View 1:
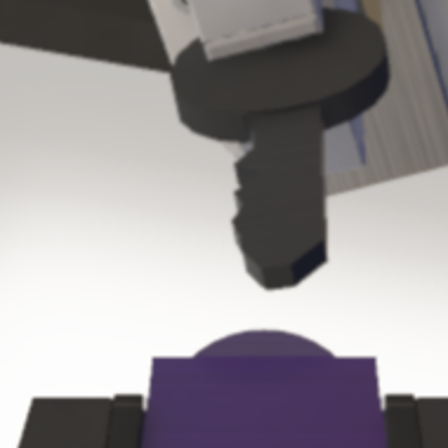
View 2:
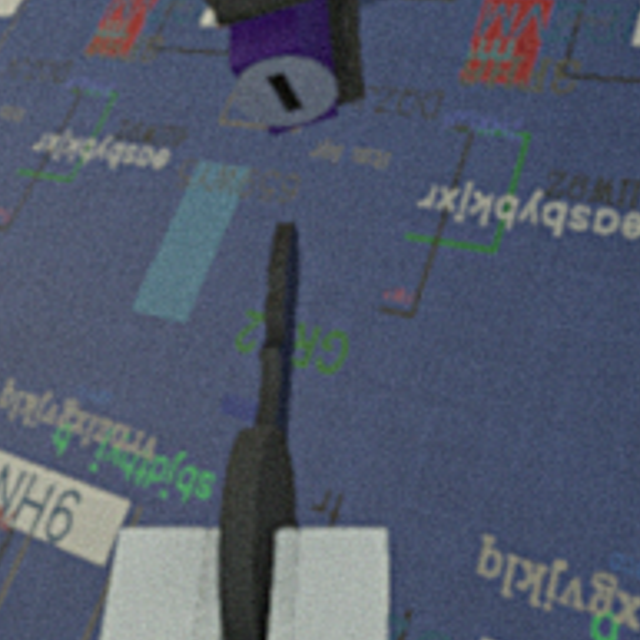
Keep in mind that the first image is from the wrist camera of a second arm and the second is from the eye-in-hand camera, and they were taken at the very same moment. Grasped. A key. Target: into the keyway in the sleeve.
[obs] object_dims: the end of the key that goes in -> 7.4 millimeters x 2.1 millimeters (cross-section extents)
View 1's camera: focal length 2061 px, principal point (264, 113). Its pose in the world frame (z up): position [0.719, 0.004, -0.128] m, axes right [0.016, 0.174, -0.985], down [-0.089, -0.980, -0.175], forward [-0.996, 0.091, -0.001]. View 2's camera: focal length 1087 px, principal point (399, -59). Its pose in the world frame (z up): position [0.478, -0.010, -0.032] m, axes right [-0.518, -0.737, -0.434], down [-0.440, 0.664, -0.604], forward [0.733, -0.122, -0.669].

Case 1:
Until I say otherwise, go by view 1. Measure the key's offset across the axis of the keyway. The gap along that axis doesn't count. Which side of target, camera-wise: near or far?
Near.

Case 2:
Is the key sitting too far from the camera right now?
No

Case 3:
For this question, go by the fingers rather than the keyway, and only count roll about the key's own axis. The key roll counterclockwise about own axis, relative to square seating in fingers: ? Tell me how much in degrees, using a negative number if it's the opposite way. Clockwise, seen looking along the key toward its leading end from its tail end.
7

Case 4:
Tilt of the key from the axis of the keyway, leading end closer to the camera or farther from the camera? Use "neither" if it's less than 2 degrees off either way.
farther

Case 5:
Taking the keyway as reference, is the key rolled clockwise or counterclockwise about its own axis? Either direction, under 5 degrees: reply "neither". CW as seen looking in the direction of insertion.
clockwise

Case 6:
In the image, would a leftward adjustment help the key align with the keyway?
Yes

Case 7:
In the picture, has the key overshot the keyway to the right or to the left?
It has overshot to the right.

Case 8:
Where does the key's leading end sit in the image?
(278, 278)

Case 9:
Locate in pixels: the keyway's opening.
(264, 419)

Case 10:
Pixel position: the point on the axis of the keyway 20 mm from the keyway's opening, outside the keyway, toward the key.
(264, 288)

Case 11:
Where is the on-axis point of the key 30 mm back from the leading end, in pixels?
(280, 93)

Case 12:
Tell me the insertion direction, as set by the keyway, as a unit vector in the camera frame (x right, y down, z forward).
[0.00, 0.36, -0.93]

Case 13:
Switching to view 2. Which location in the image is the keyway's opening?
(285, 92)

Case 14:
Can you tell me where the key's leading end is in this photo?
(287, 226)

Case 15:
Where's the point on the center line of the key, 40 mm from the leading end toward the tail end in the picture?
(254, 614)

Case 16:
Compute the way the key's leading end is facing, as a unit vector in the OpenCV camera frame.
[0.00, -0.69, 0.73]

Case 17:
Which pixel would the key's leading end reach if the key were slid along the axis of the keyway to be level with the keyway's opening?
(281, 99)

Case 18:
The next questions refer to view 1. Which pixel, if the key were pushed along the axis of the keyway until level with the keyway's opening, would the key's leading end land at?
(280, 406)

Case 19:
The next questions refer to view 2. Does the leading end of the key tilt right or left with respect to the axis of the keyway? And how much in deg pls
right, 7 degrees

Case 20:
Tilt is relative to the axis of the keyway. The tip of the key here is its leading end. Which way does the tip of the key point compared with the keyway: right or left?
Right

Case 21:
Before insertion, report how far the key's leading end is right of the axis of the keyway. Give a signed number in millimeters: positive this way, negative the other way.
-0.5

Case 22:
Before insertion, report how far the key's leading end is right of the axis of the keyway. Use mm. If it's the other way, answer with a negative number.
-0.5

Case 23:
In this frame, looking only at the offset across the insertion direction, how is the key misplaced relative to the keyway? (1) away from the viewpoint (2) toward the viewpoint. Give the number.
1

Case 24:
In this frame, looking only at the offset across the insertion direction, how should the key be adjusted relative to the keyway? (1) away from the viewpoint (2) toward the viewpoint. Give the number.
2
